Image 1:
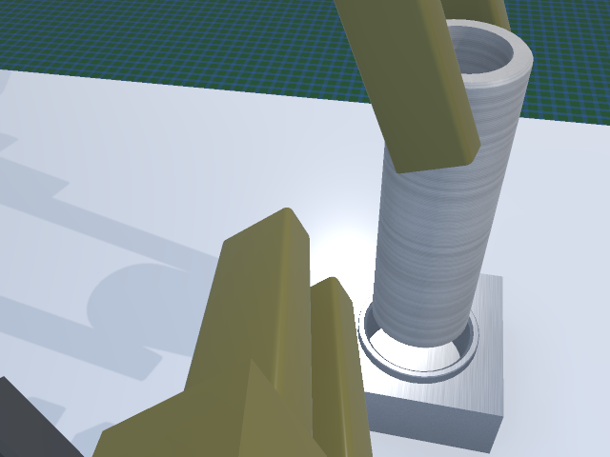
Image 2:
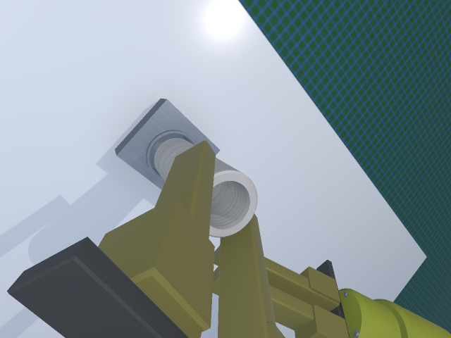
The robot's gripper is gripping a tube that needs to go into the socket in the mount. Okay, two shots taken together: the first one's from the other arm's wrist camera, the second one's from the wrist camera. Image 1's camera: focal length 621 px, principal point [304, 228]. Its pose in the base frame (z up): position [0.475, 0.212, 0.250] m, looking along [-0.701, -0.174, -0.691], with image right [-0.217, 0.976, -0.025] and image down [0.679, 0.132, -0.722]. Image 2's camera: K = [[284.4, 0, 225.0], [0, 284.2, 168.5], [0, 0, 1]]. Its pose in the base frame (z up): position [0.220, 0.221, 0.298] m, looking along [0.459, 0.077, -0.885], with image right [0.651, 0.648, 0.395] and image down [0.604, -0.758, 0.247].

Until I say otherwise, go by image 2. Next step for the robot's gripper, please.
It's lined up and straight, so push it straight in.
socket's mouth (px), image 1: [418, 325]
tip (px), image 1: [419, 308]
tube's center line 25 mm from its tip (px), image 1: [426, 267]
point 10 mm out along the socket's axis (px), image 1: [420, 310]
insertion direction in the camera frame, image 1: [0.03, 0.72, 0.69]
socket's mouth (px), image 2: [174, 157]
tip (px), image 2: [175, 159]
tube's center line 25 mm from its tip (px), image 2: [183, 165]
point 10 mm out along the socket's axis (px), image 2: [177, 159]
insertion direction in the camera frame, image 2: [-0.39, -0.25, 0.88]
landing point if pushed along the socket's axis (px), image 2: [173, 157]
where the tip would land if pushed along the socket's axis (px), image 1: [417, 323]
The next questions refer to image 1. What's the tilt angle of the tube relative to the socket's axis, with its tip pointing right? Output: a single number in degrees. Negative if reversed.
0
